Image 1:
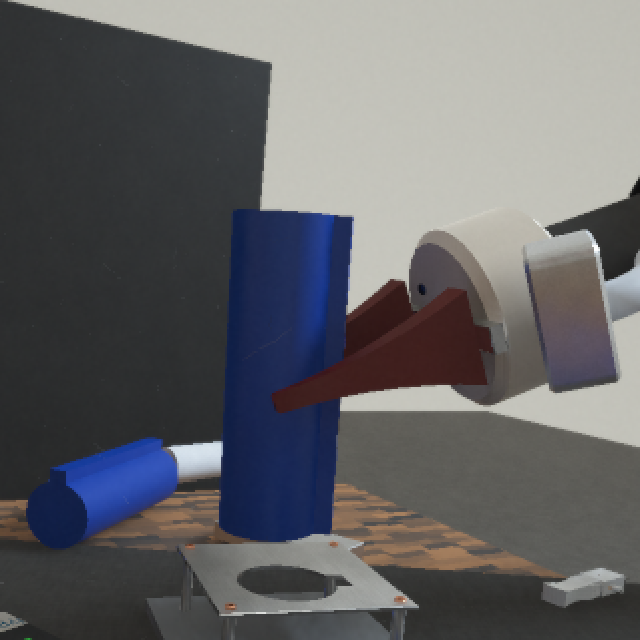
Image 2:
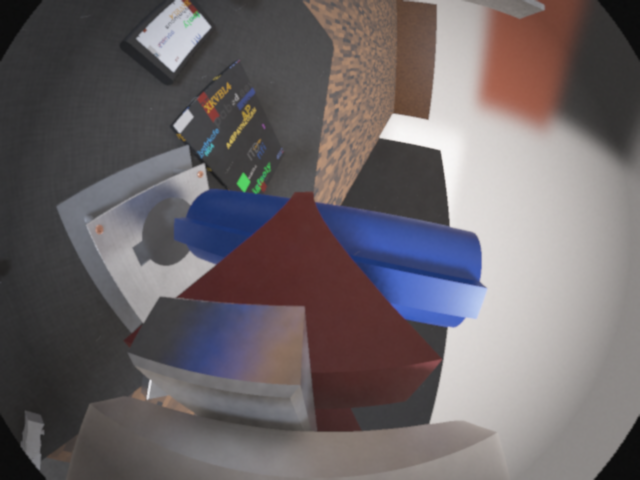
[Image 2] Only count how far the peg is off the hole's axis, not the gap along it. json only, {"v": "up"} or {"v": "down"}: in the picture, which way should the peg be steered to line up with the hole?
{"v": "down"}
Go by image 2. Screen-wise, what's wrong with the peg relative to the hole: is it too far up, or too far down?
It's too far up on the screen.
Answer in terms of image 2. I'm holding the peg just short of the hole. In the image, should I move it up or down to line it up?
down
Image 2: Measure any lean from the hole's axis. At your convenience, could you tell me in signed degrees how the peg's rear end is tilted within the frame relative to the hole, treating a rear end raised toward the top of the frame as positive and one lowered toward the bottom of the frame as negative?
+3°
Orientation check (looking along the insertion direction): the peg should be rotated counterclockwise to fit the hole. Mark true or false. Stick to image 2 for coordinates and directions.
True
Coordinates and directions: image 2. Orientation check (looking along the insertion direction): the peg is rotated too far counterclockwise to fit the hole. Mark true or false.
False
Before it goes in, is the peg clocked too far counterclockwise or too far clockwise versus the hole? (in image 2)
clockwise
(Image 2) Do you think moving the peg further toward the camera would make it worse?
No
